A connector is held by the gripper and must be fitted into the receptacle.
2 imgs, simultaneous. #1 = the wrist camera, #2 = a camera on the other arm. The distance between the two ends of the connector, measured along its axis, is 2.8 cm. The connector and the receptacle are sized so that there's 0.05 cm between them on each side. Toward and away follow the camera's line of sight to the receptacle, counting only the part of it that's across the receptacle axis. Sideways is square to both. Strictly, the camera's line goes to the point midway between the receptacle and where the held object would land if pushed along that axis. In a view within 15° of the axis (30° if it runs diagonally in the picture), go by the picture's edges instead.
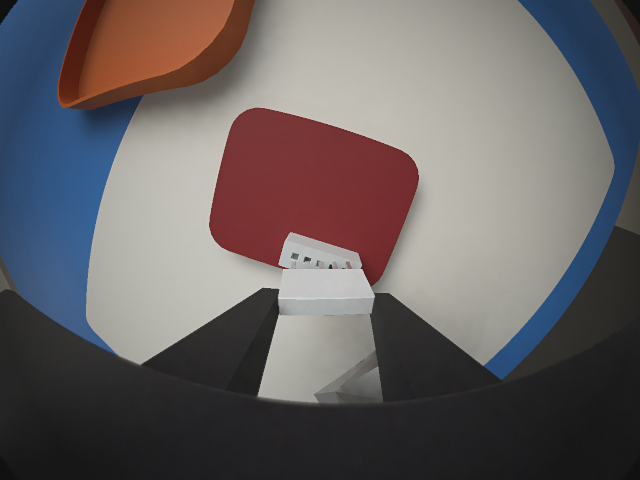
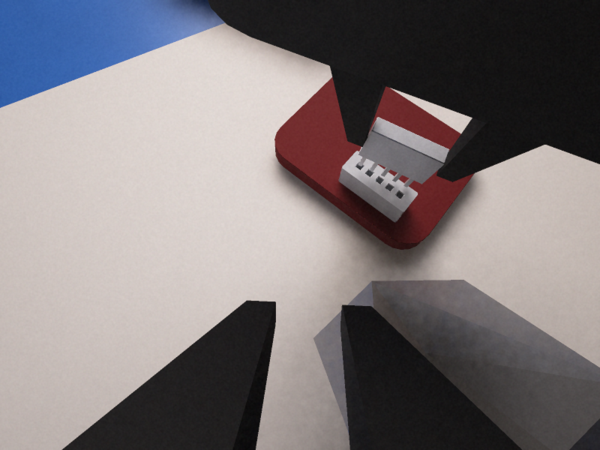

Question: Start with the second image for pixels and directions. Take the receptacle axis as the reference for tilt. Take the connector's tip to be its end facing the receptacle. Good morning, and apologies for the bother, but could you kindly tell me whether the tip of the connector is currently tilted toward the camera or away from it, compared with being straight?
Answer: Away

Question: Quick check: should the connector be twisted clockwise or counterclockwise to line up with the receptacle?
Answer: clockwise

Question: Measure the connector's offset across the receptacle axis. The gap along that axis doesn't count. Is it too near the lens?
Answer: No

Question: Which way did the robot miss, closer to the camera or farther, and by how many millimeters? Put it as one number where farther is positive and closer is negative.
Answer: +1.6 mm

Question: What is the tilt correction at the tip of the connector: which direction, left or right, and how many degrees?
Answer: Right, 6°
